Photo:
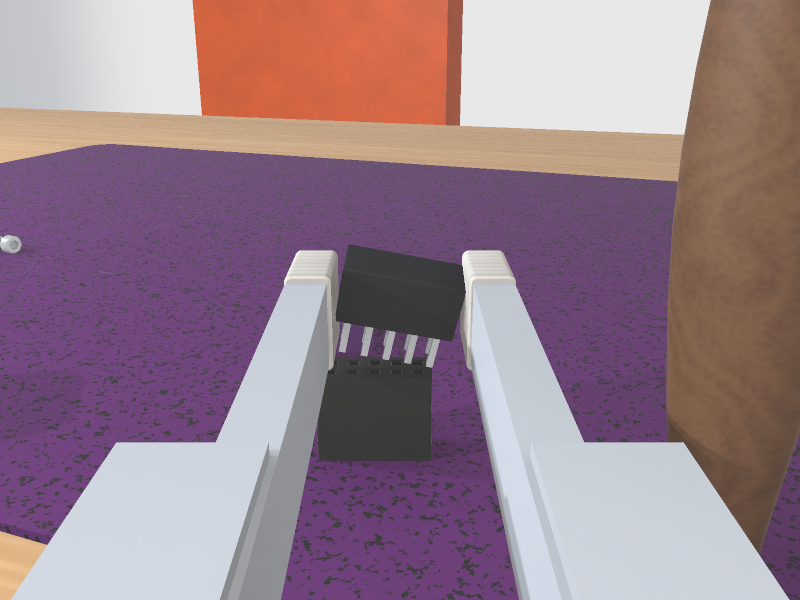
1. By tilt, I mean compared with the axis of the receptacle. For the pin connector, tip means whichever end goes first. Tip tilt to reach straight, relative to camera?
14° toward the camera.
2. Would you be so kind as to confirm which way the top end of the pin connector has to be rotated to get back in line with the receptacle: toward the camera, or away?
Away
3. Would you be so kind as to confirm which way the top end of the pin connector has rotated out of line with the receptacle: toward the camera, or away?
Toward
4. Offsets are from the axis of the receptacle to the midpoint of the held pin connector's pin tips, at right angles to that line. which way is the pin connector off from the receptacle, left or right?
right
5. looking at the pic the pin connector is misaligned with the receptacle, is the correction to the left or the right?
to the left
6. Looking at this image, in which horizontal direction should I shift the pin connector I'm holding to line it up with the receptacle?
To the left.
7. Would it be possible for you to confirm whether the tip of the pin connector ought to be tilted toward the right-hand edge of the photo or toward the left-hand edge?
It ought to be tilted toward the right-hand edge.
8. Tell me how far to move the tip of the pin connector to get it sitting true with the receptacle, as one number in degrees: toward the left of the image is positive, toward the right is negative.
-11°
